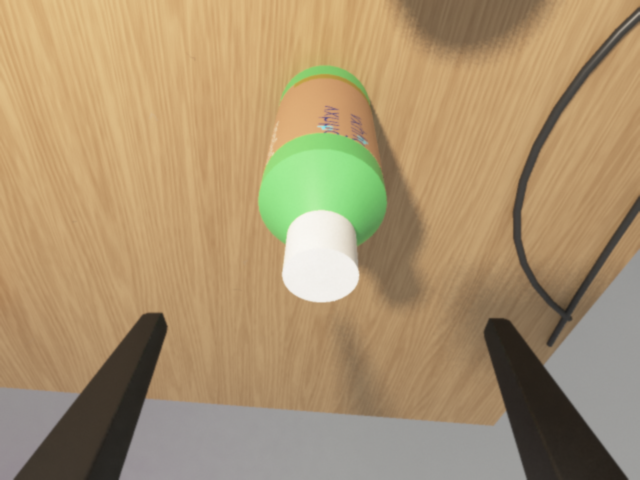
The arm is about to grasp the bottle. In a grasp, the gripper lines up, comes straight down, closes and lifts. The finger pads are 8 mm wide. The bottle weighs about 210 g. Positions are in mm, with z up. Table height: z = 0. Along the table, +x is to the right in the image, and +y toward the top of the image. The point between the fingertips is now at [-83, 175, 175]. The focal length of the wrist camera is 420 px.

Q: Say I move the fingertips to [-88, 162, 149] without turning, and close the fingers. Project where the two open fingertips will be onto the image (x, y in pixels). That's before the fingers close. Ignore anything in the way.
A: [182, 286] and [444, 290]

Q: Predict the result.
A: The fingers miss it, and close on air.

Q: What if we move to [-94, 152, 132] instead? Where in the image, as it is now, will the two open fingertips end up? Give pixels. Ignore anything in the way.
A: [184, 271] and [416, 275]

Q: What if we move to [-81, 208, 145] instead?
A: [175, 168] and [493, 172]

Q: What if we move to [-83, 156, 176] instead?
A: [177, 357] and [472, 362]

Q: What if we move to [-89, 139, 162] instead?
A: [181, 352] and [436, 357]

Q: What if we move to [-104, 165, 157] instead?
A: [127, 295] and [402, 299]

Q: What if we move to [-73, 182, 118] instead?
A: [231, 192] and [476, 195]

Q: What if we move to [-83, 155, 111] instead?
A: [218, 234] and [434, 237]

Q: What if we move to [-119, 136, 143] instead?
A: [124, 317] and [353, 321]
